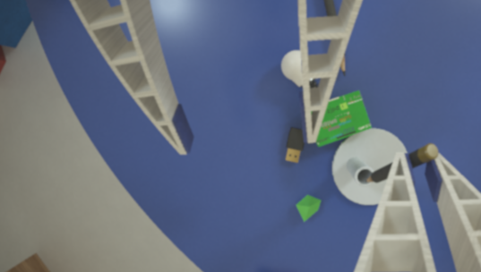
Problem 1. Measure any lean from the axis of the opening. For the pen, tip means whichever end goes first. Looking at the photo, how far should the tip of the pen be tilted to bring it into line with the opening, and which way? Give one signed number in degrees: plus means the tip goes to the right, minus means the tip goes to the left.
12°
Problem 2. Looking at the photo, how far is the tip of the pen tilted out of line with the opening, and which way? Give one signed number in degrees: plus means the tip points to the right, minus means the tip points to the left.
-12°
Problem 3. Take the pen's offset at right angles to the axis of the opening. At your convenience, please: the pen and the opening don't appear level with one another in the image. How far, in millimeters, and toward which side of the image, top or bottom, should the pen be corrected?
Toward the top, 4 mm
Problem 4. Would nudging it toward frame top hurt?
No
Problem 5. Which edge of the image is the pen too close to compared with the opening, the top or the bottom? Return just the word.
bottom
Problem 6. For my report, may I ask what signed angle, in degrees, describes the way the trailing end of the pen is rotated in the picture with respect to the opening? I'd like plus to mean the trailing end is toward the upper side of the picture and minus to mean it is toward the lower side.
+24°
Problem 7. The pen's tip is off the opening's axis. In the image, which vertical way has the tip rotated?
Down
